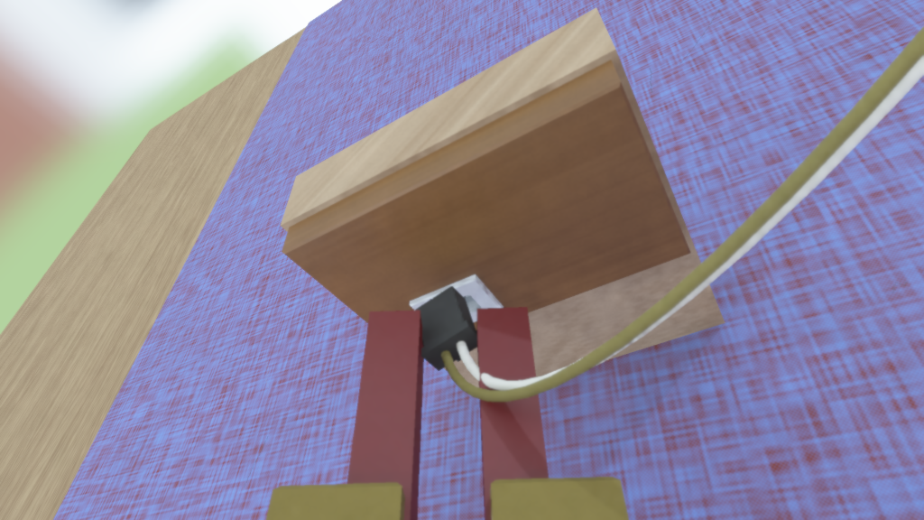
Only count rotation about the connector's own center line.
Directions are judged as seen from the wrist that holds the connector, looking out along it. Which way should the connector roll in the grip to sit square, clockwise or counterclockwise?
clockwise
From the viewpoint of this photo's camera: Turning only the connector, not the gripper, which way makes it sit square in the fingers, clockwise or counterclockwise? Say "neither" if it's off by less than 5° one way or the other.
clockwise
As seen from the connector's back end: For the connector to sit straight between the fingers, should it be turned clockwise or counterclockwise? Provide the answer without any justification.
clockwise
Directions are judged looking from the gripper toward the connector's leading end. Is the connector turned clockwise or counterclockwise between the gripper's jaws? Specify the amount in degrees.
31° counterclockwise
